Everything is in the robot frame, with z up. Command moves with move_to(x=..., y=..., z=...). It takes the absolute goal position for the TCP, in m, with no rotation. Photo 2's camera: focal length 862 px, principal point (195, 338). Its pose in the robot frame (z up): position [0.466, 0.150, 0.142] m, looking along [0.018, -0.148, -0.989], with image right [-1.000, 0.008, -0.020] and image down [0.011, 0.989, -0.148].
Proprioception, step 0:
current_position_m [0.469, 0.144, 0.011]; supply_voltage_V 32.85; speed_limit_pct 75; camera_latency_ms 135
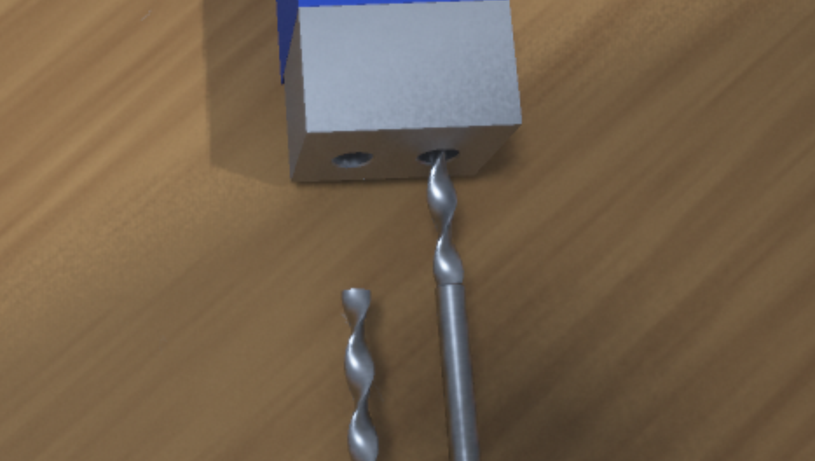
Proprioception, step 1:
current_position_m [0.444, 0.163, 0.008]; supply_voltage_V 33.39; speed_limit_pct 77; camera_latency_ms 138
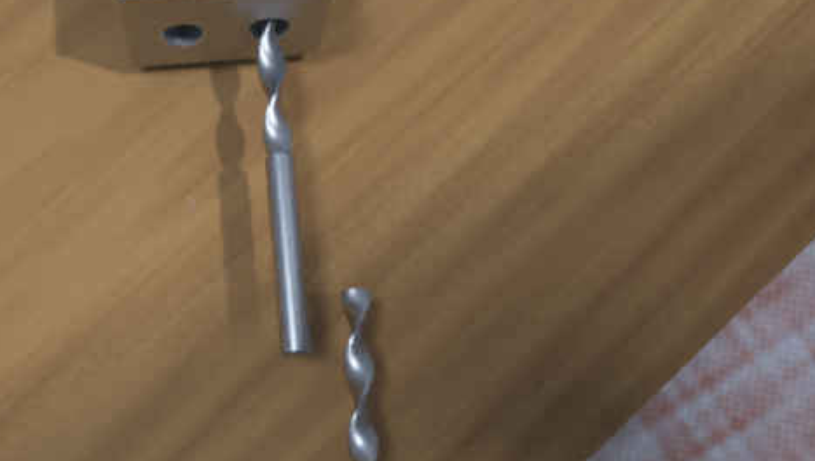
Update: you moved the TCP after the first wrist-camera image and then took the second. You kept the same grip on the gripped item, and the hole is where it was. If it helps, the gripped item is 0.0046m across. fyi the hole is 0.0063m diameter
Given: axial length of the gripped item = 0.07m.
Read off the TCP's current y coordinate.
0.163
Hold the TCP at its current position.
move_to(x=0.444, y=0.163, z=0.008)
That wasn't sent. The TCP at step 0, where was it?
[0.469, 0.144, 0.011]
